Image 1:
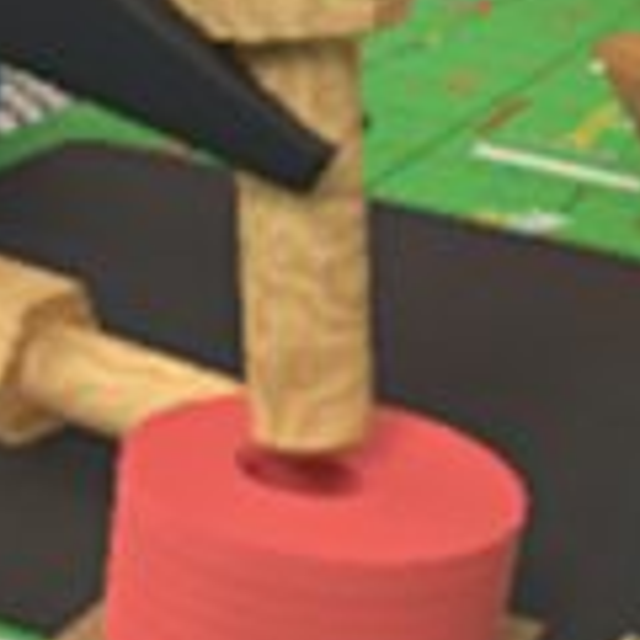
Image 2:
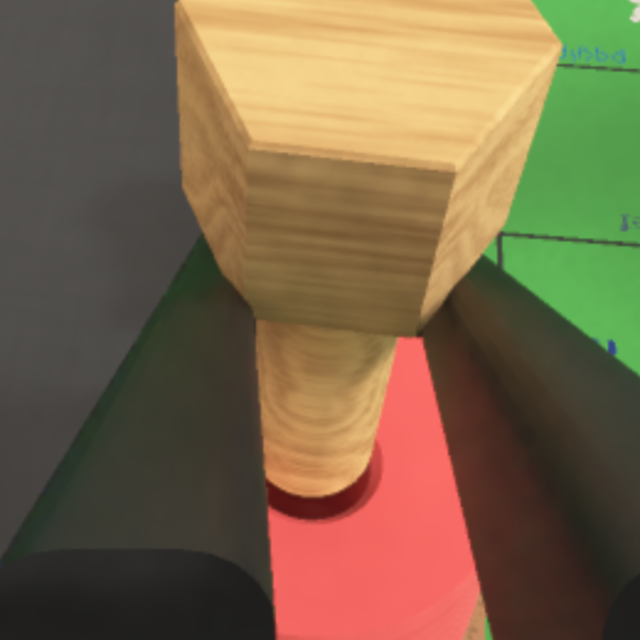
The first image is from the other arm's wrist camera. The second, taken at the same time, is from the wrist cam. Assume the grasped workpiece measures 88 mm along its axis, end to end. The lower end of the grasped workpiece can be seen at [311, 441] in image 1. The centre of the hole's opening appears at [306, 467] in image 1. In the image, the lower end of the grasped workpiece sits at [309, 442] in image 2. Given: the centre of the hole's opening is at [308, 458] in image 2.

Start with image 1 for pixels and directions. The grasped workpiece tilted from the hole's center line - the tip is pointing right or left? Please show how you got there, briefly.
Tip at [311, 441]
50 mm back along its center line: [297, 93]
If it were straight, that would be at [359, 100]
The difference has a component of 62.2 px left
At about 7.4 px/mm, that's 62.2 / 7.4 = 8.4 mm
Its upper end leans asin(8.4 / 50) = 10° that way, so its tip points right
Final answer: Right
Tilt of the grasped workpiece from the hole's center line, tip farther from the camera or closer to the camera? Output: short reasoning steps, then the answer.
If it were straight, the grasped workpiece would be seen about 68° from end-on
It's seen about 71° from end-on
Its upper end leans 71 - 68 = 3° farther from the camera, so its tip points closer to the camera
Final answer: Closer
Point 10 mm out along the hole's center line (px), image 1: [316, 402]
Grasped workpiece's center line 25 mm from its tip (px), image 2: [320, 360]
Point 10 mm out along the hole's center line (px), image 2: [313, 418]
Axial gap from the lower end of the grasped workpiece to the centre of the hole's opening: 4.0 mm
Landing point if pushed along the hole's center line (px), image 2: [307, 458]
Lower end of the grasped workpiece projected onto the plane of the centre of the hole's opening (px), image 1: [307, 466]
